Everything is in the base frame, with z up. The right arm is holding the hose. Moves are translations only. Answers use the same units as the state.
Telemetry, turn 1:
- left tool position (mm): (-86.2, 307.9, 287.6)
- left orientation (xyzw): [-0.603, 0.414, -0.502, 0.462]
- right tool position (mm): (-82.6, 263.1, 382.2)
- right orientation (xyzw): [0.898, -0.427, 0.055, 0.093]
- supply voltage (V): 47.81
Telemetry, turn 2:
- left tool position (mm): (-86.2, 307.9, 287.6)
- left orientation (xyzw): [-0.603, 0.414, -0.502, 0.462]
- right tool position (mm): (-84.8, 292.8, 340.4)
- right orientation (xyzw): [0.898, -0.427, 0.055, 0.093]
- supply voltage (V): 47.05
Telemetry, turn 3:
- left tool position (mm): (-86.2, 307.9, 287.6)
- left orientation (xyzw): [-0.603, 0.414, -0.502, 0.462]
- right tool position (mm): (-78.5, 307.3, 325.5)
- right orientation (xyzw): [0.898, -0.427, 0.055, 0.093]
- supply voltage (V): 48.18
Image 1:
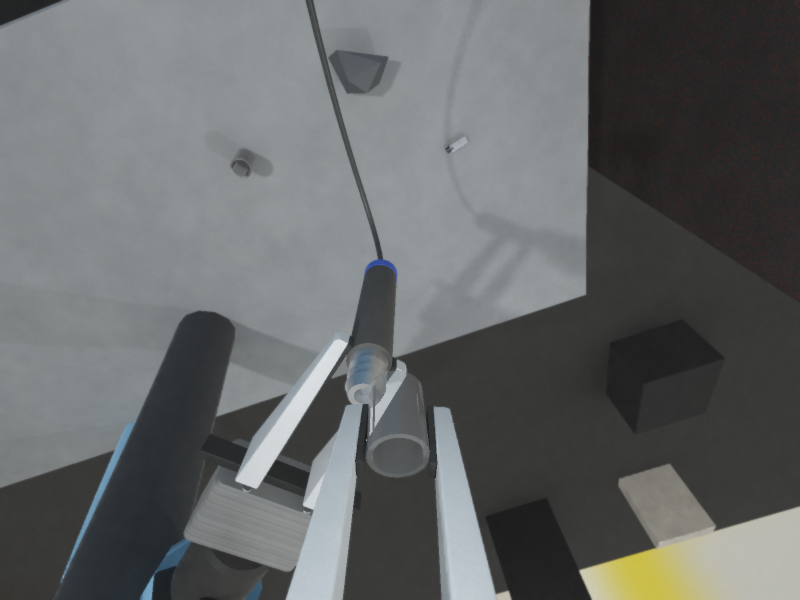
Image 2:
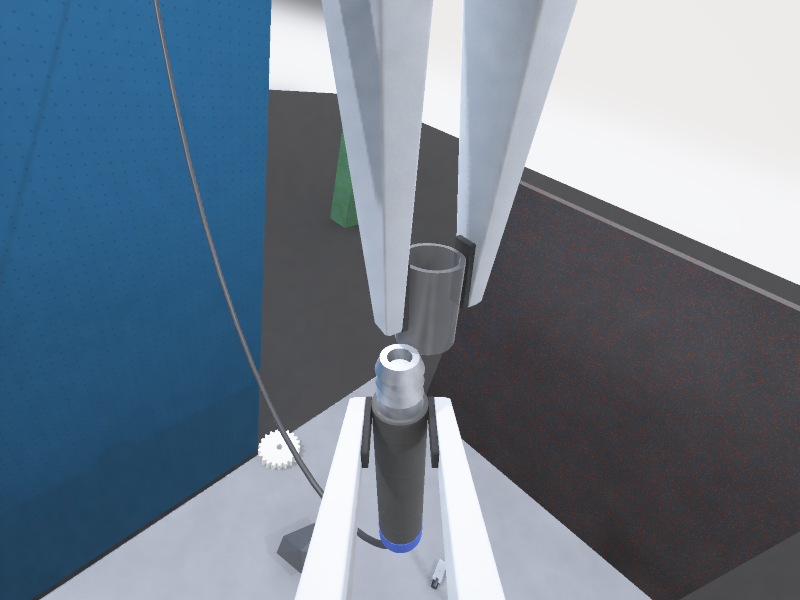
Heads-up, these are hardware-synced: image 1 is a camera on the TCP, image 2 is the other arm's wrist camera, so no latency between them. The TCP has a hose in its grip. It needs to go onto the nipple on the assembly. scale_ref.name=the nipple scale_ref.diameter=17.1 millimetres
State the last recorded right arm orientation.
[0.898, -0.427, 0.055, 0.093]

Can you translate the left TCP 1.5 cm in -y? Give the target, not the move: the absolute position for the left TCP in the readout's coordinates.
(-86.2, 292.9, 287.6)
